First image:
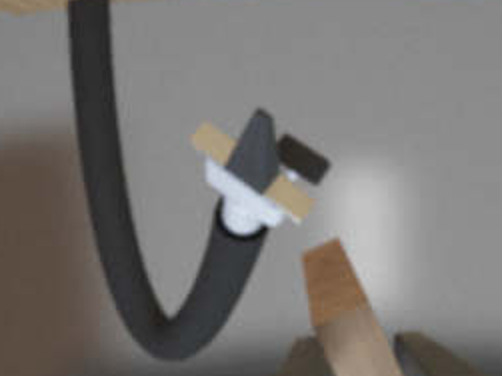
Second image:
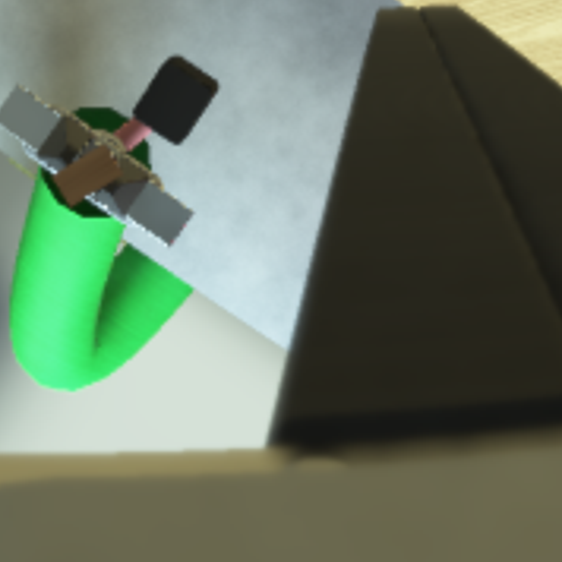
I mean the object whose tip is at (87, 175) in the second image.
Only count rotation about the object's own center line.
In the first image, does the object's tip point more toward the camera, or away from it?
away

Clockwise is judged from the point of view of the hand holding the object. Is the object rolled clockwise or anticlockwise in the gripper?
anticlockwise
